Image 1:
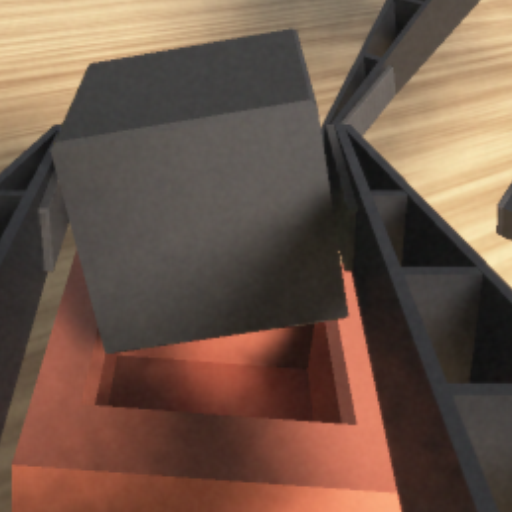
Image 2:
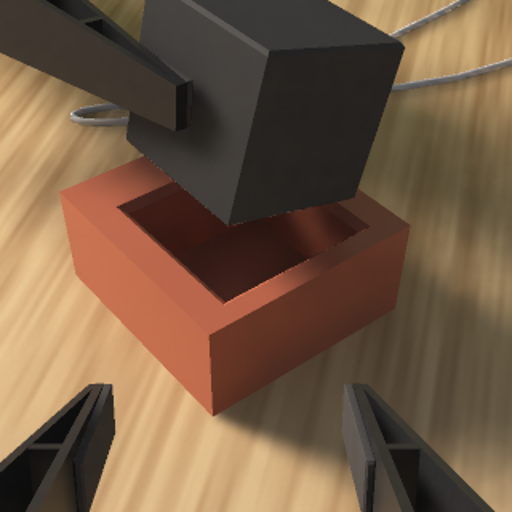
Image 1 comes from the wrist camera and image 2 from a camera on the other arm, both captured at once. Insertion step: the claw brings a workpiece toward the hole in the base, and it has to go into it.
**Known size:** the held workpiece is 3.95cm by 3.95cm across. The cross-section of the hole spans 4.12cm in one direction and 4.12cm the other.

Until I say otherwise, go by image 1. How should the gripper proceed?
Swing the workpiece's top 15 deg to the right, pivoting on its leading end. Shift the workpiece 0.6 mm away from the viewer. Then push it straight in.
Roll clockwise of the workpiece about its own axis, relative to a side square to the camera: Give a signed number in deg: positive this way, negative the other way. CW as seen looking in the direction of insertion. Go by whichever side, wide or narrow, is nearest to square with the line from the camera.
6
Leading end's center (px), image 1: (226, 275)
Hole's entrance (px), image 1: (220, 332)
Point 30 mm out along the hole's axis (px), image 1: (235, 188)
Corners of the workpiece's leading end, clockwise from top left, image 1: (133, 240), (320, 210), (343, 318), (111, 353)
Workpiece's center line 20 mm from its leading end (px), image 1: (206, 175)
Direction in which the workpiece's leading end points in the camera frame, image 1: [0.18, 0.92, 0.36]
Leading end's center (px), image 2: (240, 171)
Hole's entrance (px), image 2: (241, 216)
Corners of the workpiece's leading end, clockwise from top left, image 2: (130, 143), (251, 127), (348, 199), (227, 226)
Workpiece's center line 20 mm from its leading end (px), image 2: (259, 90)
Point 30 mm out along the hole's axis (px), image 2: (241, 107)
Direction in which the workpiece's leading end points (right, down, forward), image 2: [-0.22, 0.74, 0.63]
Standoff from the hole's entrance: 12.8 mm
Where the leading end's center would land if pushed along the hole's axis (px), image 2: (240, 215)
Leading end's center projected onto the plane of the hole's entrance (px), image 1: (220, 334)
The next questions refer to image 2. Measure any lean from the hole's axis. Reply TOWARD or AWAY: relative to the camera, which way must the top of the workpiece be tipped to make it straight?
TOWARD
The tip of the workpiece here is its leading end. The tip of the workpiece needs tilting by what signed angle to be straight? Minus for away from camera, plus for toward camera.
-9°
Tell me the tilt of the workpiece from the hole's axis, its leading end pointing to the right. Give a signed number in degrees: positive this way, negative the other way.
-13
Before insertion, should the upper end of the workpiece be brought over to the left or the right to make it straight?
left
